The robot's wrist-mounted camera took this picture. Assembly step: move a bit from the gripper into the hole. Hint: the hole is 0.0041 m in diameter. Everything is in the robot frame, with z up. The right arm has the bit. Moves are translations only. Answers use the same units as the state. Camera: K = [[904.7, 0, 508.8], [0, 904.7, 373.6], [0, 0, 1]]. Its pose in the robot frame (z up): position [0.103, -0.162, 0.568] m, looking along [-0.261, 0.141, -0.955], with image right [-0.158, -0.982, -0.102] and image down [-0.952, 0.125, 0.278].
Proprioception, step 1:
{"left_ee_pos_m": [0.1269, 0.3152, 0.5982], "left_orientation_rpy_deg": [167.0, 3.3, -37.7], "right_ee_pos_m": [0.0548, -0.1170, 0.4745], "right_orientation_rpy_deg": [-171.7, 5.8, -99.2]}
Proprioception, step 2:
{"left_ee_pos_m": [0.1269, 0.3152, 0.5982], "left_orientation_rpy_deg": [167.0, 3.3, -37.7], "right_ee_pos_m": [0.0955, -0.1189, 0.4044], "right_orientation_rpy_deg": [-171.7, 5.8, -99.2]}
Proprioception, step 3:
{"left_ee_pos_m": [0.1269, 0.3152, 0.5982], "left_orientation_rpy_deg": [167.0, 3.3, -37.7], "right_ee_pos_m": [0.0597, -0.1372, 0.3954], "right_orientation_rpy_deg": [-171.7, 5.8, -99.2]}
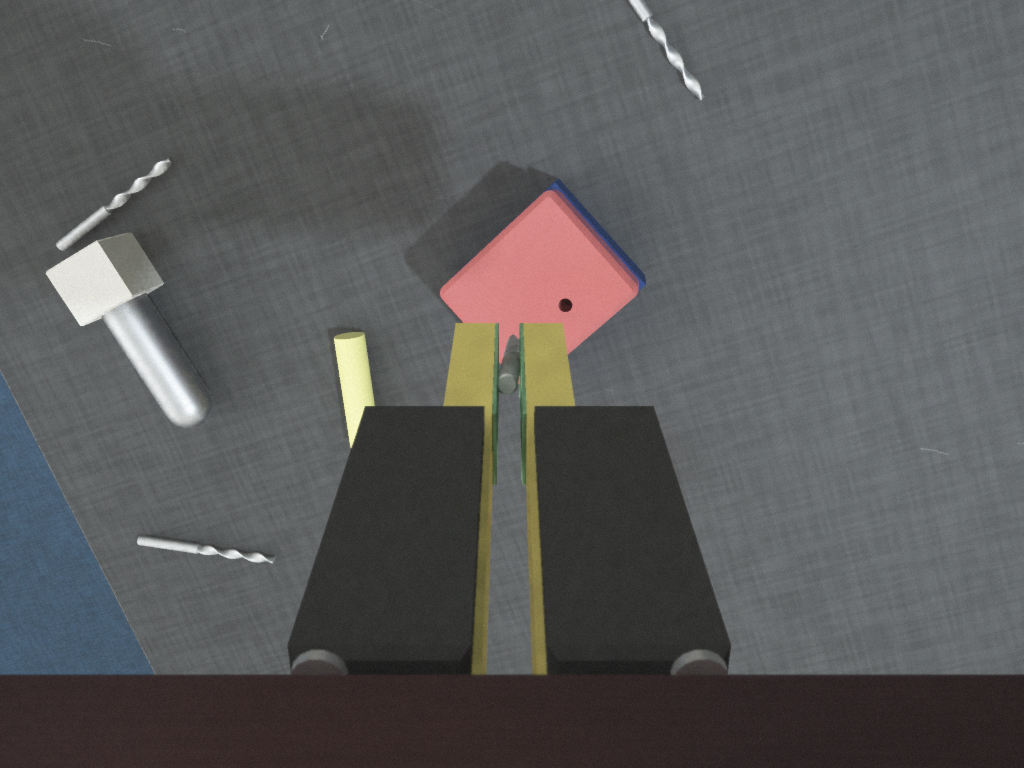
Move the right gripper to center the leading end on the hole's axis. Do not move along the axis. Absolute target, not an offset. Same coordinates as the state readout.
[0.0584, -0.1425, 0.3957]
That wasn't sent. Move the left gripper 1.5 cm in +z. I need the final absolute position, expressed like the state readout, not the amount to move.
[0.1269, 0.3152, 0.6132]
